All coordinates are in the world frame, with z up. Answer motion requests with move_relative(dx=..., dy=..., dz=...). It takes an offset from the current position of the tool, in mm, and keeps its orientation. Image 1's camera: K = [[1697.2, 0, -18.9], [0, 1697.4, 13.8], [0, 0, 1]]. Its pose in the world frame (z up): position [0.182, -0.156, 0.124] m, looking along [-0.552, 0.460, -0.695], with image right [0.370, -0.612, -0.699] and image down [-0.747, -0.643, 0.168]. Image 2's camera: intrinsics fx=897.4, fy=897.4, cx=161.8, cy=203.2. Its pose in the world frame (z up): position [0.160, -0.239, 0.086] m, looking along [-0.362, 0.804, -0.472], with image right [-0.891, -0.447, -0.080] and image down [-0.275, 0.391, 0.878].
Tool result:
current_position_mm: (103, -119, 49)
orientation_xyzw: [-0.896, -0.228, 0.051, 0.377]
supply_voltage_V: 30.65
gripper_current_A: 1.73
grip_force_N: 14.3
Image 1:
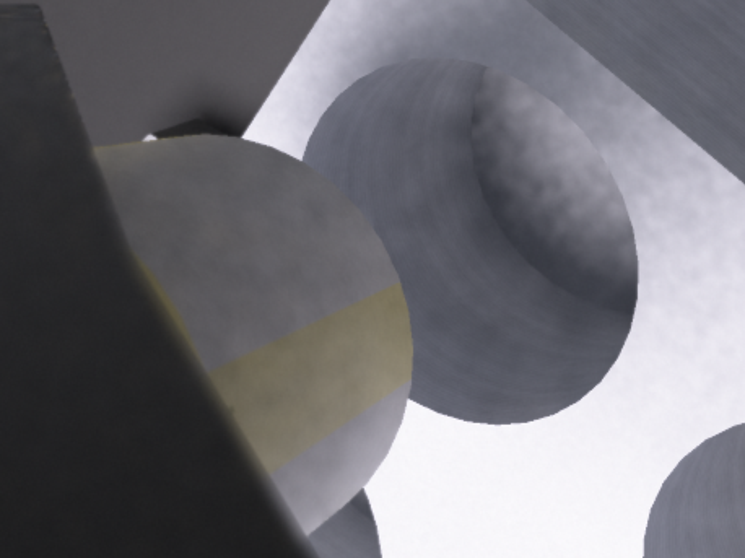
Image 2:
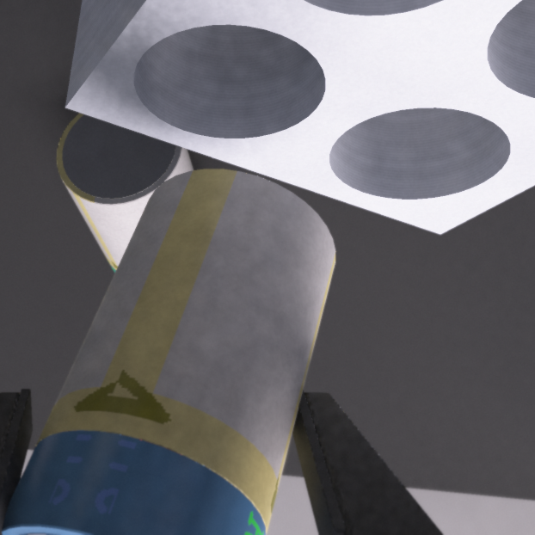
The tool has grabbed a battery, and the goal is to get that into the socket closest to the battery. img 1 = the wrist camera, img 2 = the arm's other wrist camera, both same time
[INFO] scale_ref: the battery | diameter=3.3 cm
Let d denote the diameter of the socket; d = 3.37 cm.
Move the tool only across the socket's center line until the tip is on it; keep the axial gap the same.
move_relative(dx=6, dy=-4, dz=0)

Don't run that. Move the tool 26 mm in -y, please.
move_relative(dx=0, dy=-26, dz=0)
